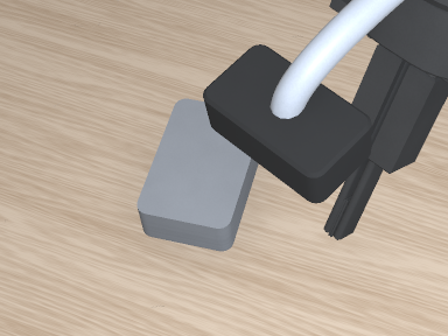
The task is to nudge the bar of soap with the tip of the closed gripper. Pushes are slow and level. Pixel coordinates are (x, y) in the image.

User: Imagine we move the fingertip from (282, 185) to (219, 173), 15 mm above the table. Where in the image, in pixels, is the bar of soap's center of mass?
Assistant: (203, 173)

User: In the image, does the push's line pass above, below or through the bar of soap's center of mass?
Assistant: Through it

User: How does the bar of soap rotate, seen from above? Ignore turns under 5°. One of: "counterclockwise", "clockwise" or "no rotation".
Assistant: no rotation
